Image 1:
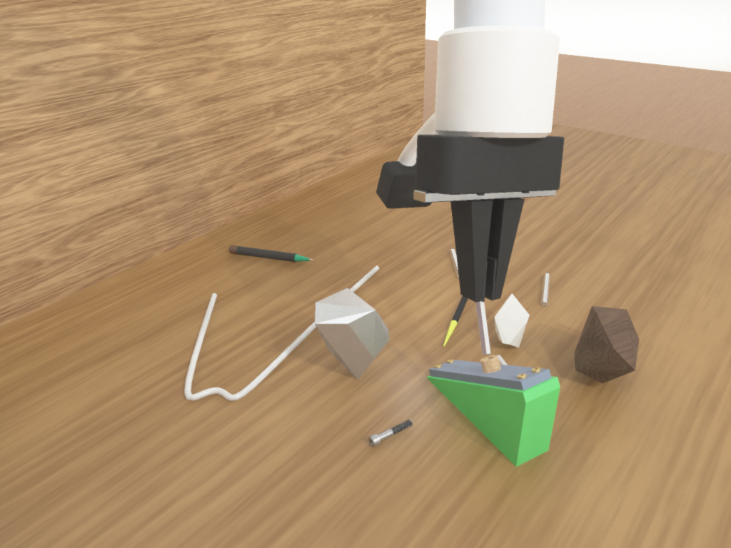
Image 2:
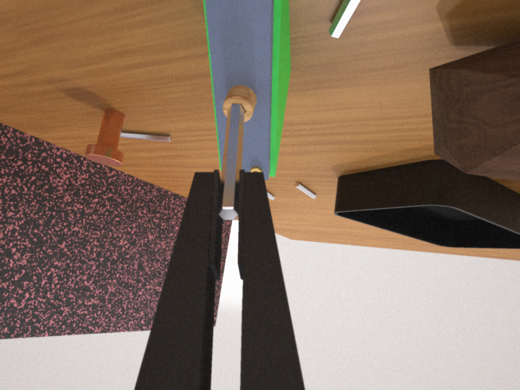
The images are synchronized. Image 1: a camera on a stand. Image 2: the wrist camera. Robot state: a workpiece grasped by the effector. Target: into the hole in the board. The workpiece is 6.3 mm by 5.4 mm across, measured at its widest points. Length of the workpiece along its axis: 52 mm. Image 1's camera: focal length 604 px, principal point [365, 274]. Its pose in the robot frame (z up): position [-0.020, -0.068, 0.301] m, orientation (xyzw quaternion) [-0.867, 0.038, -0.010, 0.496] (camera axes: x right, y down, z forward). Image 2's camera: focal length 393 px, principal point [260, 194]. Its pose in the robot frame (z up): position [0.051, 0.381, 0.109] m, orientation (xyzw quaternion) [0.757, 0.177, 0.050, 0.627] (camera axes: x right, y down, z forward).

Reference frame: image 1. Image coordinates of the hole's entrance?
[488, 358]
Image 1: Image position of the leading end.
[486, 354]
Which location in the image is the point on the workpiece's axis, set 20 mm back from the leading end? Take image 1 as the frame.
[482, 324]
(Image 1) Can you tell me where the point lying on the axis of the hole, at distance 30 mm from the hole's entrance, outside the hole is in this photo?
[476, 314]
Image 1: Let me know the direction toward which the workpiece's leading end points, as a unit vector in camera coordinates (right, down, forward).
[0.12, 0.99, -0.04]
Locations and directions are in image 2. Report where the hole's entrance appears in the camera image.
[237, 110]
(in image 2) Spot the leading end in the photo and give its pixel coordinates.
[236, 110]
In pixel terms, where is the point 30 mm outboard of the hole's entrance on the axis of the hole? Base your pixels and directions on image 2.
[218, 161]
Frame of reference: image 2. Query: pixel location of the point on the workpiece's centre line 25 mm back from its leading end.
[233, 152]
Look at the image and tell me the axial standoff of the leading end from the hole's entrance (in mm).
3
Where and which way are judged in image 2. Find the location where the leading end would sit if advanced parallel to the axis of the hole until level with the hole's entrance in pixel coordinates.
[237, 106]
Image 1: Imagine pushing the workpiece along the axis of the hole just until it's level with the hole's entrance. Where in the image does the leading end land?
[487, 357]
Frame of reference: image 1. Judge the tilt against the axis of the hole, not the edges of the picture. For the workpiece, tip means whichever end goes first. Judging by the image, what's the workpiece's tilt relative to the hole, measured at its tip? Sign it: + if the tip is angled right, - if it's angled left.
-8°
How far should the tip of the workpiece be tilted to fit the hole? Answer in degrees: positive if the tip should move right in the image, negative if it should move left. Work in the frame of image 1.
+8°
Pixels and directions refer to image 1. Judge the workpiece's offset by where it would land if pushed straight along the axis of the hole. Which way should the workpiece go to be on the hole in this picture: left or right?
right
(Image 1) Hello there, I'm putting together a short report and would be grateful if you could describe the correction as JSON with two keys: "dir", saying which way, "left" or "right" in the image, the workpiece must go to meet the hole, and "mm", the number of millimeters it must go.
{"dir": "right", "mm": 1}
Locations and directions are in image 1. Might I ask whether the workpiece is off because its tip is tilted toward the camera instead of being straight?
Yes
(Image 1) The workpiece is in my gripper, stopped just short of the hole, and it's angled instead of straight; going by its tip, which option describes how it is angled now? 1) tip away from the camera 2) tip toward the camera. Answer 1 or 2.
2
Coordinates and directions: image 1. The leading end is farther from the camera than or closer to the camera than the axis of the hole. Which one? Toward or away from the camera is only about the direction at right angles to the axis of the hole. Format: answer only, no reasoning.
farther
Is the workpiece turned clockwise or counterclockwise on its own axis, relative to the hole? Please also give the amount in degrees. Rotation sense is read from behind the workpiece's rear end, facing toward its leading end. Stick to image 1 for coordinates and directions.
0°
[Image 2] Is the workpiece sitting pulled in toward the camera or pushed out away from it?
Pulled in toward the camera, 2 mm.
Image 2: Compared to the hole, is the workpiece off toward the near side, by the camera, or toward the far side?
Toward the near side, 2 mm.
